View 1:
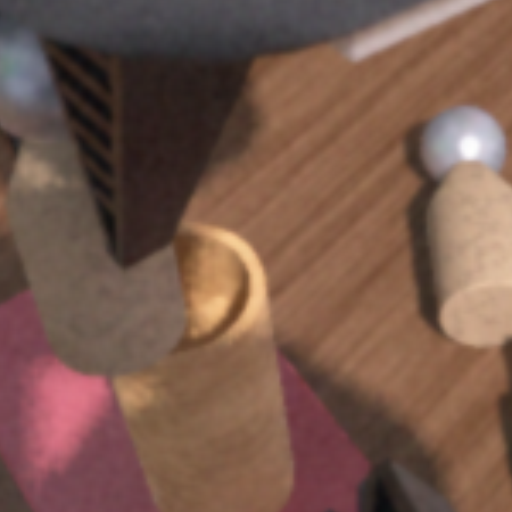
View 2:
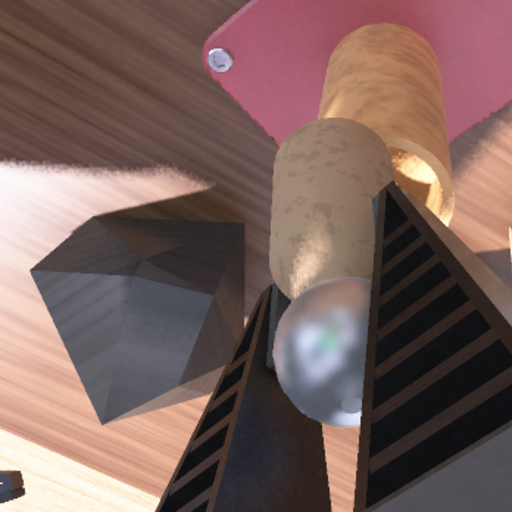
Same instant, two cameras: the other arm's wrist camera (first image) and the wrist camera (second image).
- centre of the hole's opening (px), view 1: (175, 290)
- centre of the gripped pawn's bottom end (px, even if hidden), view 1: (117, 326)
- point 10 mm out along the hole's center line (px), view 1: (164, 247)
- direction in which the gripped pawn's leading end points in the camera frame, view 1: [0.04, 0.61, 0.79]
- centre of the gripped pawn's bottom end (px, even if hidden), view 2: (332, 170)
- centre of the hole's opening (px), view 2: (378, 201)
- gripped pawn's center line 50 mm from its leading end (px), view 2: (349, 374)
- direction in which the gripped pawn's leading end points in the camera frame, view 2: [-0.04, -0.53, 0.85]
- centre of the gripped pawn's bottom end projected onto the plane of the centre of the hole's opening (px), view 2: (333, 166)
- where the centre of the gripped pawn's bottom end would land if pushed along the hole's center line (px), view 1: (119, 331)

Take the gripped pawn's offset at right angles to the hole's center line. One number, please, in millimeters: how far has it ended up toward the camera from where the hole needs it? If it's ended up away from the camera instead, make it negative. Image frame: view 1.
+5 mm

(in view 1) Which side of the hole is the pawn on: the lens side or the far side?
the lens side

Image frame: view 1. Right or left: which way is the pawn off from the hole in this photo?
It's off to the left.

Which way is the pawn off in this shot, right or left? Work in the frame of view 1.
It's off to the left.

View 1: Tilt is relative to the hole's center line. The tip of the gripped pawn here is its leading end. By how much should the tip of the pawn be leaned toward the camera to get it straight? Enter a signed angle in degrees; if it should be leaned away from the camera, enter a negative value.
-6°

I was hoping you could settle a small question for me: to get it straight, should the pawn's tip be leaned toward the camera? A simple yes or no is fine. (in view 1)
No

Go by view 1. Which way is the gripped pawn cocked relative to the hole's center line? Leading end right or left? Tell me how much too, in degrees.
left, 2°

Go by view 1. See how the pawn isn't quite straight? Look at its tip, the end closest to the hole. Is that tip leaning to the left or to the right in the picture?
Left

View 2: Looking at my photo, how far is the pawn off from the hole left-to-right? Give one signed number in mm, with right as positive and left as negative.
-8 mm

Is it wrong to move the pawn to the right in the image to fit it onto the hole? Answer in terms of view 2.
No

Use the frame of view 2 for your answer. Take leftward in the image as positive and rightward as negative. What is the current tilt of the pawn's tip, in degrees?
6°

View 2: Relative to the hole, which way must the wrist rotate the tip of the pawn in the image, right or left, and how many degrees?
Right, 6 degrees
